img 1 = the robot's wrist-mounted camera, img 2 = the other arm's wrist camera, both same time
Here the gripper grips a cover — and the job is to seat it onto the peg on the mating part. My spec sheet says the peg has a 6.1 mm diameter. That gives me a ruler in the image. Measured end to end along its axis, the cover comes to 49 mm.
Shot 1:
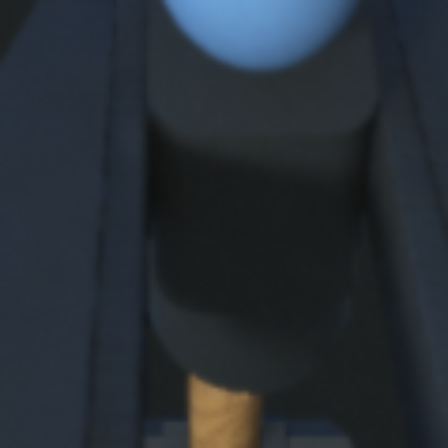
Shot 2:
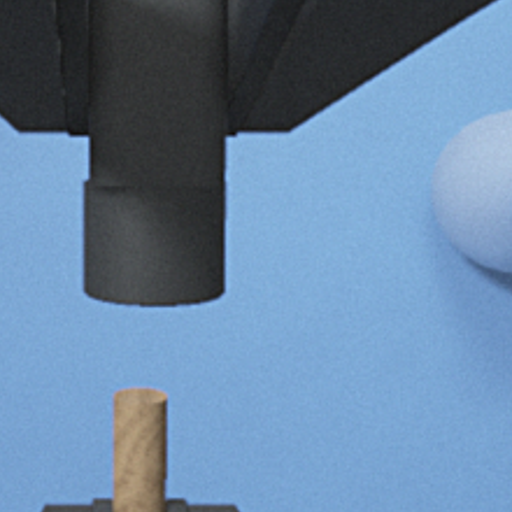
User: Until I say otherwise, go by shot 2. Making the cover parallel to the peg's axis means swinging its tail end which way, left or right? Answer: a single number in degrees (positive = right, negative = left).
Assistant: 0
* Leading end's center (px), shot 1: (247, 287)
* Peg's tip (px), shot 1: (227, 363)
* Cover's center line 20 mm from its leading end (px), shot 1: (253, 136)
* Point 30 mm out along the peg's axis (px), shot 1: (232, 151)
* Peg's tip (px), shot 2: (140, 395)
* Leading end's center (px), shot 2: (153, 292)
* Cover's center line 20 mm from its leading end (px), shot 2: (154, 112)
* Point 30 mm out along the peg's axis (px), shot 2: (141, 127)
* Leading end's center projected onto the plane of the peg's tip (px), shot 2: (153, 395)
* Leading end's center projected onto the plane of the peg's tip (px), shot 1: (244, 362)

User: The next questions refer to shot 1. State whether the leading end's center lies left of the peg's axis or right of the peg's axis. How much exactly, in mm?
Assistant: Right, 1.4 mm

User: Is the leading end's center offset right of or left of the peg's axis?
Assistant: Right

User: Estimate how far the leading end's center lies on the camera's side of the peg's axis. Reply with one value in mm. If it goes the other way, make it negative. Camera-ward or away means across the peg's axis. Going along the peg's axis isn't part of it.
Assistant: -0.2
